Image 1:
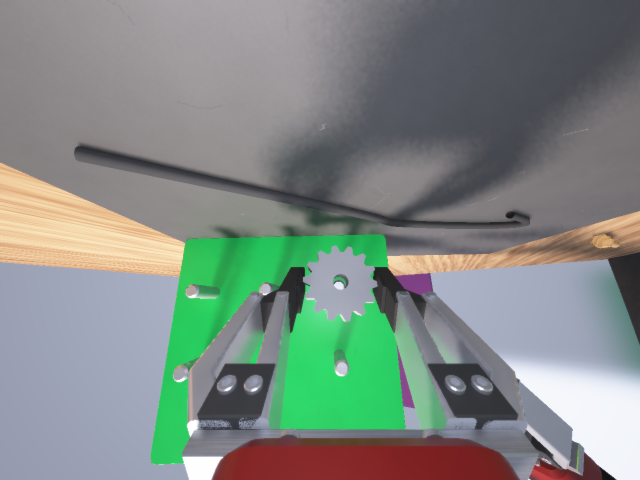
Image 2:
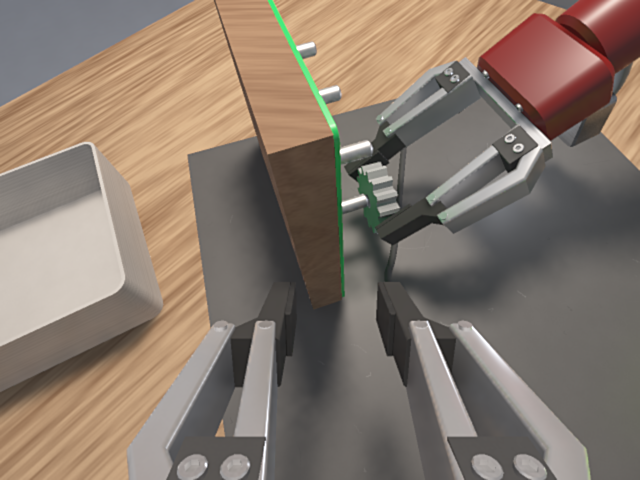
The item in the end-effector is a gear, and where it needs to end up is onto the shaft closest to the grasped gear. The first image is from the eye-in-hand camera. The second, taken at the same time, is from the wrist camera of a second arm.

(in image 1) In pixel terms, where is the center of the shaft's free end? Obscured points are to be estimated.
(338, 286)
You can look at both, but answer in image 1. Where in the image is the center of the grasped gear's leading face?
(338, 283)
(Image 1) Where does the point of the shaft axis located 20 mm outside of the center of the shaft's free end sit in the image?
(340, 284)
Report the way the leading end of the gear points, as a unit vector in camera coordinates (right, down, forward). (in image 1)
[-0.05, 0.30, 0.95]
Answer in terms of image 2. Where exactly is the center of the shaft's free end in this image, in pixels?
(366, 200)
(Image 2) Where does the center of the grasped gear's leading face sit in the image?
(367, 200)
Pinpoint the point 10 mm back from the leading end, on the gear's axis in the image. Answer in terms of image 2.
(380, 197)
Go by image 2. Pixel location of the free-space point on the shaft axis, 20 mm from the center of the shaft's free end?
(391, 192)
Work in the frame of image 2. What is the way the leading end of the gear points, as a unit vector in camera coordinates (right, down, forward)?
[-0.96, 0.26, -0.09]
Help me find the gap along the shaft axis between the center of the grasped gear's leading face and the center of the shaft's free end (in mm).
1
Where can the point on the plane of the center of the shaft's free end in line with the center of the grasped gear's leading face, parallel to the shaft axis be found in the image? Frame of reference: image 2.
(366, 201)
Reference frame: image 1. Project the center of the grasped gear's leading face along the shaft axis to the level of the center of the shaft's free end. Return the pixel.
(338, 284)
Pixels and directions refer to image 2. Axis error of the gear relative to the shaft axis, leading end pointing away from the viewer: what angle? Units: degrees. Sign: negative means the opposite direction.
0
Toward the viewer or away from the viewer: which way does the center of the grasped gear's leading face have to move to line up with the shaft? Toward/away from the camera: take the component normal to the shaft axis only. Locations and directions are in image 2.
toward
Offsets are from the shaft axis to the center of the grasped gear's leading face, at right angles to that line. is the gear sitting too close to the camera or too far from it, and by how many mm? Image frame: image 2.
too far from the camera, 2 mm
